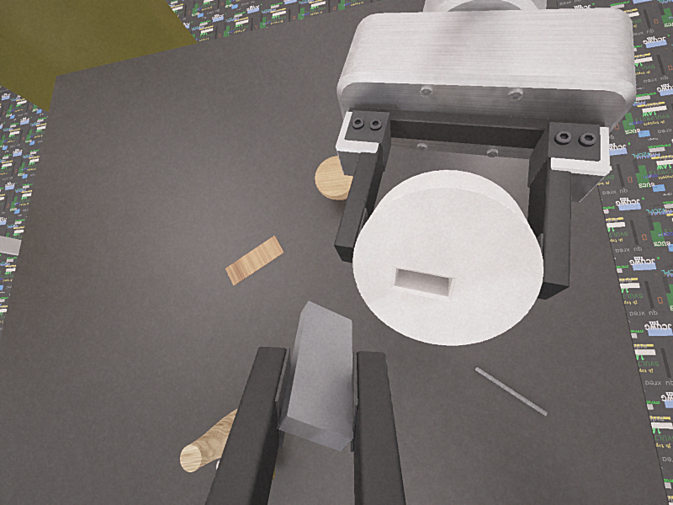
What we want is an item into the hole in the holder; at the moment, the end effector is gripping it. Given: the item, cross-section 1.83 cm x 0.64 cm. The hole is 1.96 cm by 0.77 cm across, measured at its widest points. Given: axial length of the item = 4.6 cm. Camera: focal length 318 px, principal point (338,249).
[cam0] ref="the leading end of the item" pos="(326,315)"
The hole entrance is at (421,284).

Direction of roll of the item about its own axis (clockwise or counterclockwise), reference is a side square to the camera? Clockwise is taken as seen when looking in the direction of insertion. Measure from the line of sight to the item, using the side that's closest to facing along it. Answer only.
clockwise

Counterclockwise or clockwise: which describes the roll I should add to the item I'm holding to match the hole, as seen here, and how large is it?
Counterclockwise, 26°.

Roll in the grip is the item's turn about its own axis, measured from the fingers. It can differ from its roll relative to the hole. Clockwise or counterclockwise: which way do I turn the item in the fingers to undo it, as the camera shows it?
counterclockwise

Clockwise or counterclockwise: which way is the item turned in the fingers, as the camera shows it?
clockwise

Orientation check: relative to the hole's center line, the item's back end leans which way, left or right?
right

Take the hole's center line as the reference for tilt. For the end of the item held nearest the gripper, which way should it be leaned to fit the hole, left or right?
left

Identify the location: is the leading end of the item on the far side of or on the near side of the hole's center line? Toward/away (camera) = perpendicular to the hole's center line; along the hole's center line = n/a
far side

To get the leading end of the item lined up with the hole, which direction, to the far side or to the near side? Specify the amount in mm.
22 mm to the near side

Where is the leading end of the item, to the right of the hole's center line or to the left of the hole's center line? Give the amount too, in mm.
28 mm left

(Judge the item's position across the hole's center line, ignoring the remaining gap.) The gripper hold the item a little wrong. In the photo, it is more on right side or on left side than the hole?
Left side

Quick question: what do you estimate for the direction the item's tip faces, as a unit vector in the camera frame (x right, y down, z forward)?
[0.03, -0.46, 0.89]

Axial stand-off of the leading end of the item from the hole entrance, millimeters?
11 mm

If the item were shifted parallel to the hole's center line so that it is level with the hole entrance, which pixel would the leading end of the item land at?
(335,299)

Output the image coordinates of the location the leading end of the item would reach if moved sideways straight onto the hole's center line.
(418,301)
